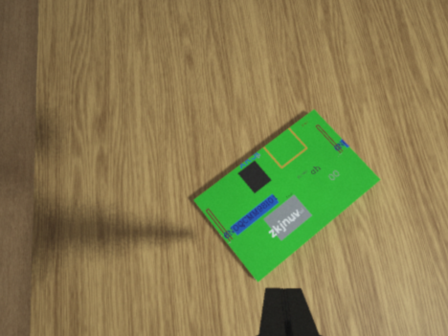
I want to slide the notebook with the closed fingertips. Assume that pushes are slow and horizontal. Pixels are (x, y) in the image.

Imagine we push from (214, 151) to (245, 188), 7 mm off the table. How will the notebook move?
It slides, and turns counterclockwise by about 15° (seen from above).
